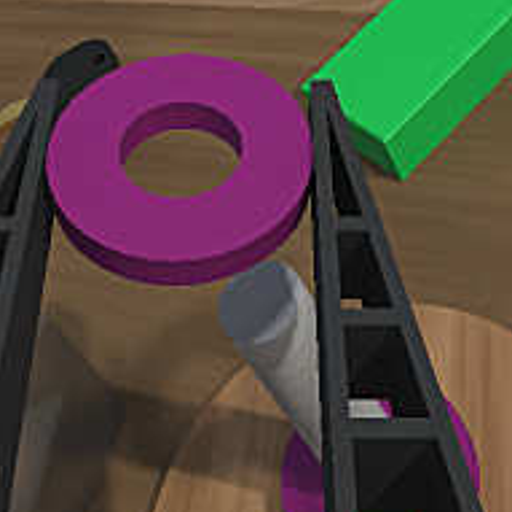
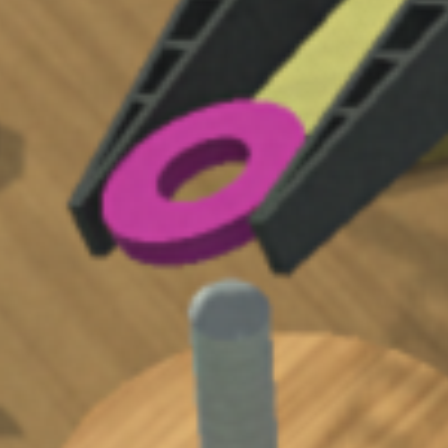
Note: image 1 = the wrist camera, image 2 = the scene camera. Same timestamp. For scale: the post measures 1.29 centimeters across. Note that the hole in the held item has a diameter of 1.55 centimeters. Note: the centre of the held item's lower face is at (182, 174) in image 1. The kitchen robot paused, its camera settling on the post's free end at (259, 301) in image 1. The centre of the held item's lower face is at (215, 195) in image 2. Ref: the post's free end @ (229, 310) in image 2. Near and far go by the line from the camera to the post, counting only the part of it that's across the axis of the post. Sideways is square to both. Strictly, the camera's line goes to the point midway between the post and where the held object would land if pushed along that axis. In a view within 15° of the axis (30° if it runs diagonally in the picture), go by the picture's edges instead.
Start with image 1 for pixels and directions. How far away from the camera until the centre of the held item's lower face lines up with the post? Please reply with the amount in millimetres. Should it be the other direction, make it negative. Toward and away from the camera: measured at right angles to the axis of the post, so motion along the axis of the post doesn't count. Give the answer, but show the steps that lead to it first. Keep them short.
Image 1: bottom at (182, 174), post at (259, 301)
Image 2: bottom at (215, 195), post at (229, 310)
Let g be the gap along the axis, d the offset away from image 1's camera, and s the offset to the right in image 1
s ≈ 0.9 mm
In image 1 it looks 18.2 mm out along the axis: 0.63 g + 0.78 d = 18.2
In image 2 it looks 17.4 mm out along the axis: 0.68 g - 0.73 d + 0.07 s = 17.4
Solving: g = 27.1 mm, d = 1.5 mm
=> -1.5
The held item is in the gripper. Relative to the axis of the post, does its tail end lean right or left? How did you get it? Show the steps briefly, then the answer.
Bottom at (182, 174)
10 mm back along its center line: (179, 120)
If it were straight, that would be at (149, 125)
The difference has a component of 27.4 px right
At about 8.26 px/mm, that's 27.4 / 8.26 = 3.3 mm
Its tail end leans asin(3.3 / 10) = 19° that way, so its bottom points left
=> right
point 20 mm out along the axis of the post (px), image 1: (203, 218)
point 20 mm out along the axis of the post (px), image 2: (223, 220)
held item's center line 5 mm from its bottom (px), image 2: (203, 169)
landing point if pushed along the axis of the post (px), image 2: (223, 318)
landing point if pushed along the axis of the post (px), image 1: (259, 289)
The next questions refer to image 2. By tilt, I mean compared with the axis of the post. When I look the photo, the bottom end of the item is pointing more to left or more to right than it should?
right
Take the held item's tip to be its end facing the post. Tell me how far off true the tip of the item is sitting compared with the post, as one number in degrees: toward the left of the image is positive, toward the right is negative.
-18°
